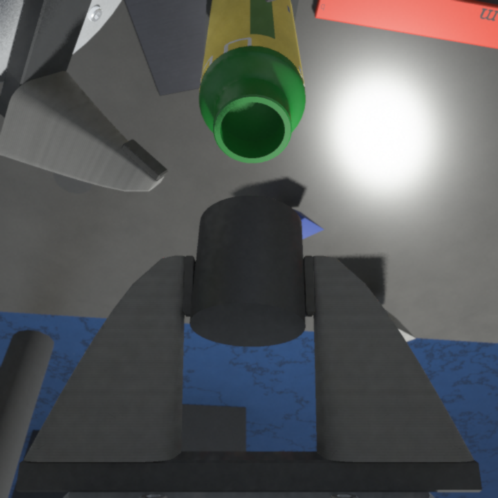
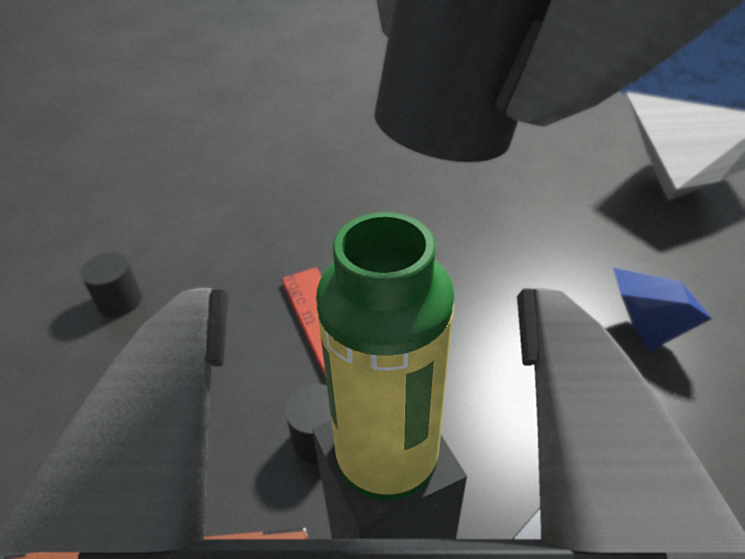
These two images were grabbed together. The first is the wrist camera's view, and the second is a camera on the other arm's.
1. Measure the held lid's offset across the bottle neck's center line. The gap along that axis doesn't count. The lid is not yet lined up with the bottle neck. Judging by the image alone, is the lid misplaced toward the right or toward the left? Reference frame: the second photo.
Toward the right

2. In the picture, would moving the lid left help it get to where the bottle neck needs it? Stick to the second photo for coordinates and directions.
Yes

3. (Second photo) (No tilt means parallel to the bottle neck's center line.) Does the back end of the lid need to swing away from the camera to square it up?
No

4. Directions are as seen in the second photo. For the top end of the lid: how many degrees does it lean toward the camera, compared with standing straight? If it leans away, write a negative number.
-6°

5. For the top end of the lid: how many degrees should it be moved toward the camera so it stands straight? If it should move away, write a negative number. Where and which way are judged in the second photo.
+6°

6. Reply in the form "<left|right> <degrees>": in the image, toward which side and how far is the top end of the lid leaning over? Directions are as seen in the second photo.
right 11

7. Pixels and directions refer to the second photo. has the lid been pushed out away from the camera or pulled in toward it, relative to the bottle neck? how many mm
pushed out away from the camera, 7.6 mm

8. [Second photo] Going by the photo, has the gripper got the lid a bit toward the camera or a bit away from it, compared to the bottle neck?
A bit away from the camera, 7.6 mm.

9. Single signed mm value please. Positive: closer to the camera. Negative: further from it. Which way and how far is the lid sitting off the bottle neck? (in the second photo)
-7.6
